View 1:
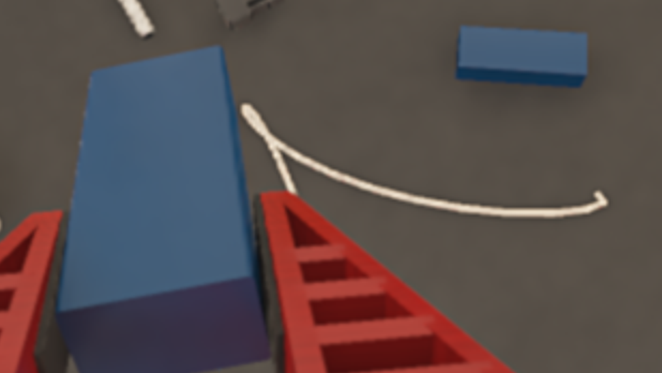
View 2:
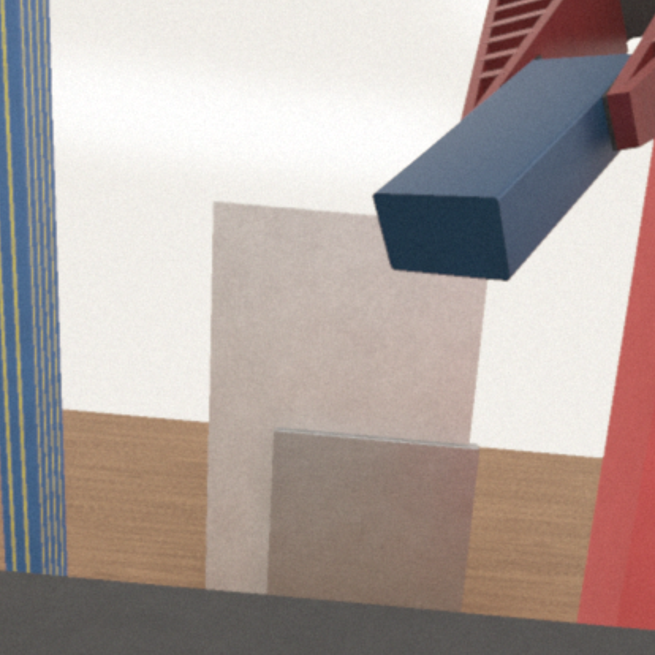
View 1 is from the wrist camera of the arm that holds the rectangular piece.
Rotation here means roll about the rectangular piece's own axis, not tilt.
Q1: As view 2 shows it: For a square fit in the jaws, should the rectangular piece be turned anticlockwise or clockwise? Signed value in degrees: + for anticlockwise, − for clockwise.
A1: +7
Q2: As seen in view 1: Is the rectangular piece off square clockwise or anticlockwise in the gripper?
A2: anticlockwise
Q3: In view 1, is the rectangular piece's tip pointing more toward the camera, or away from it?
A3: away
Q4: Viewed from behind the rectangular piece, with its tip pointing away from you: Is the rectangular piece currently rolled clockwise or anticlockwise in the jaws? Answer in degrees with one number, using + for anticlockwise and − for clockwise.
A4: +7
